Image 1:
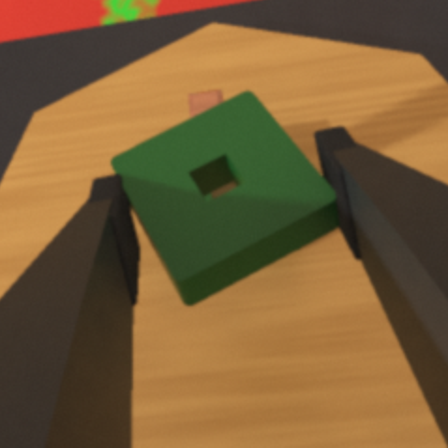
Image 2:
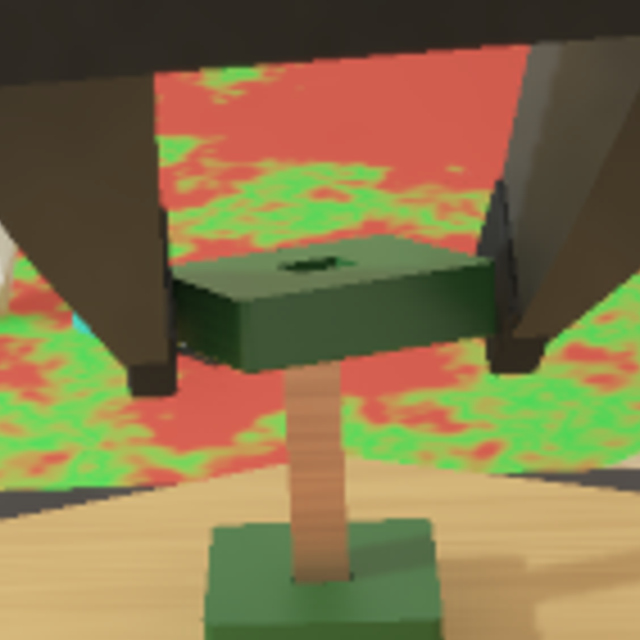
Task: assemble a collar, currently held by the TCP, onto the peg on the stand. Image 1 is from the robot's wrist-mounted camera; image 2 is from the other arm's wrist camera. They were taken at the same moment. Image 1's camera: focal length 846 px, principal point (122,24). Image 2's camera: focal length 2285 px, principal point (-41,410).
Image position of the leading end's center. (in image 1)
(224,205)

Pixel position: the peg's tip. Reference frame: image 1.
(205,102)

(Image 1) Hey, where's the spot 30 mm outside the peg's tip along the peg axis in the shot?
(180,5)

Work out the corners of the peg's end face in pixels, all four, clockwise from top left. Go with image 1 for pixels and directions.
(192,94), (216,91), (218,111), (194,114)

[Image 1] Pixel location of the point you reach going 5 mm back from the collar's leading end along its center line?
(219,187)

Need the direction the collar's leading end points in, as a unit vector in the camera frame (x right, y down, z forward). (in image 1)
[0.25, 0.73, 0.64]

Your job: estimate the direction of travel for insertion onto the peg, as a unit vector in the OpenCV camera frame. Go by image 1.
[0.21, 0.61, 0.76]

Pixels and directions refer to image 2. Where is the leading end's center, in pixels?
(322,335)

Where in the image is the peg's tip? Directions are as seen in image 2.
(309,309)

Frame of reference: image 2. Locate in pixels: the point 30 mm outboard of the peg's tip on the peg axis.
(297,62)

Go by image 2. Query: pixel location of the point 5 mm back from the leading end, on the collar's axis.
(318,289)

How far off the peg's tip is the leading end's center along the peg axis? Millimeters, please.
6.2 mm

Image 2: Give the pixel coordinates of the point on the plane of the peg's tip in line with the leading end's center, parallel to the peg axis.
(324,388)

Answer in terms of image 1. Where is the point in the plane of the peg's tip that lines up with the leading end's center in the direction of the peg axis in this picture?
(229,221)

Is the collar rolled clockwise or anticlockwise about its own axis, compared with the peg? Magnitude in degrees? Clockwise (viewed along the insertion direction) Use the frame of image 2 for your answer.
anticlockwise, 23°

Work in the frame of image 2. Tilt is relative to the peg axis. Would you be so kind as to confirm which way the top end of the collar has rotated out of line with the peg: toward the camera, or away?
Away

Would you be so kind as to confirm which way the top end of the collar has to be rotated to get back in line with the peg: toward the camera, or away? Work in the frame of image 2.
Toward

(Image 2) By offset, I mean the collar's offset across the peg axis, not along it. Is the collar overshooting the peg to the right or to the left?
right

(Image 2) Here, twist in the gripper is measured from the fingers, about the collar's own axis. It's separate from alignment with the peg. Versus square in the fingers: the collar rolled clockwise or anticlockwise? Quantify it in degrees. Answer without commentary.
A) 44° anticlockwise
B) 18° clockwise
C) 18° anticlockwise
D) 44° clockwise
C

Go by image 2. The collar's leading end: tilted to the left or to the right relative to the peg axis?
right

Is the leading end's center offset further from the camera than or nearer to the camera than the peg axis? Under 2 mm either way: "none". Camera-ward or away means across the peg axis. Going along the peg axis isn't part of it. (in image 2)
nearer

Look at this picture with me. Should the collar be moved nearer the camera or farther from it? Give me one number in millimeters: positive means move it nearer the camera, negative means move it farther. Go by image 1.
-25.1 mm

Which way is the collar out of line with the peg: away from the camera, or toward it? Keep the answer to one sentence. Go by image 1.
It is out of line toward the camera.
